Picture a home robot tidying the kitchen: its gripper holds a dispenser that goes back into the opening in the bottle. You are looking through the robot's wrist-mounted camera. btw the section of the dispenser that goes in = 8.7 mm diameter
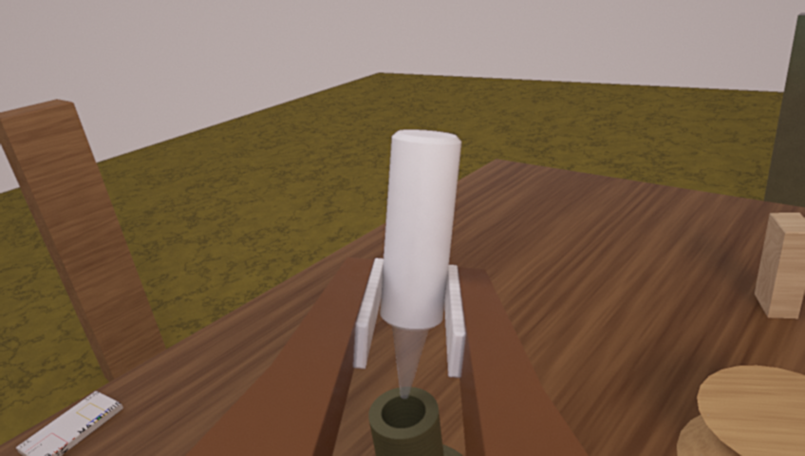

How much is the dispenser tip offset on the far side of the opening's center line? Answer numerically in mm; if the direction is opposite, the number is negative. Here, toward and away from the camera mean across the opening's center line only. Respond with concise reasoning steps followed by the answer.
Tip at (404, 396), opening at (403, 411)
Gap along the axis ≈ 0.4 mm
Pushed straight in, it lands at (404, 397)
Its miss has a component of 13.3 px away from the camera
Scale that way ≈ 3.24 px/mm
Offset = 13.3 / 3.24 = 4.1 mm
Answer: 4.1

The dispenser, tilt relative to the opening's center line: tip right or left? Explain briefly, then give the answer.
Tip at (404, 396)
50 mm back along its center line: (423, 177)
If it were straight, that would be at (373, 191)
The difference has a component of 52.8 px right
At about 5.18 px/mm, that's 52.8 / 5.18 = 10.2 mm
Its upper end leans asin(10.2 / 50) = 12° that way, so its tip points left
Answer: left

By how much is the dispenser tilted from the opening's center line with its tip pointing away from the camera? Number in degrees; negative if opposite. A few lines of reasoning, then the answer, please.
If it were straight, the dispenser would be seen about 47° from end-on
It's seen about 57° from end-on
Its upper end leans 57 - 47 = 10° away from the camera, so its tip points toward the camera
Answer: -10
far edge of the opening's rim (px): (401, 395)
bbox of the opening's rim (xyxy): [381, 395, 425, 428]
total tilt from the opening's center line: 15 degrees
